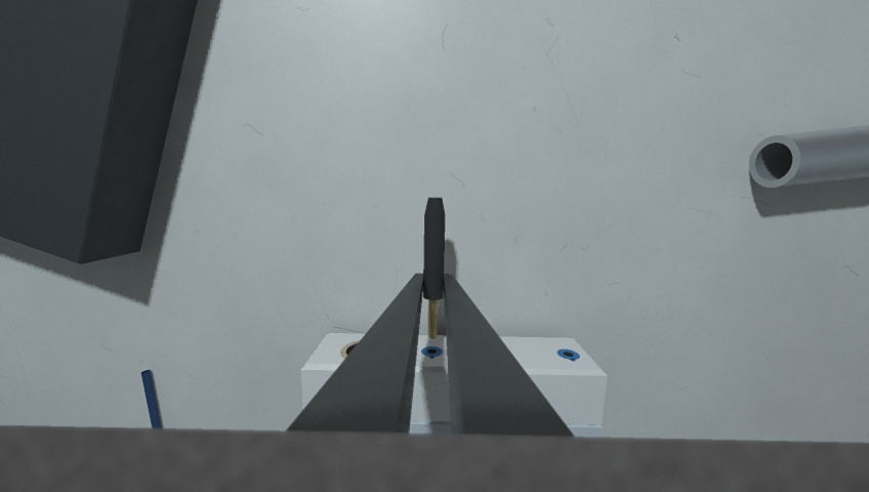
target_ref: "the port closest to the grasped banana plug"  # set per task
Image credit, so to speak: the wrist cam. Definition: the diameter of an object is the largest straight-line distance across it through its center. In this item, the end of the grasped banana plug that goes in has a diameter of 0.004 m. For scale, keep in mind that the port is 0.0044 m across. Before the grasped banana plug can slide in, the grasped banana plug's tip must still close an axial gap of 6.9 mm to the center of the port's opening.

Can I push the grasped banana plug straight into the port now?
Not yet. Move the grasped banana plug 0.8 mm away from the camera. Then slide it straight in.
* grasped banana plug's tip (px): (432, 337)
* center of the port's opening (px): (432, 351)
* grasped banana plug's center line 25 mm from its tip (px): (433, 280)
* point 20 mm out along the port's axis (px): (432, 307)
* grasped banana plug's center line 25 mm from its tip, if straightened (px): (433, 280)
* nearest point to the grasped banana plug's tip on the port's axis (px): (432, 336)
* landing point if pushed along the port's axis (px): (432, 352)
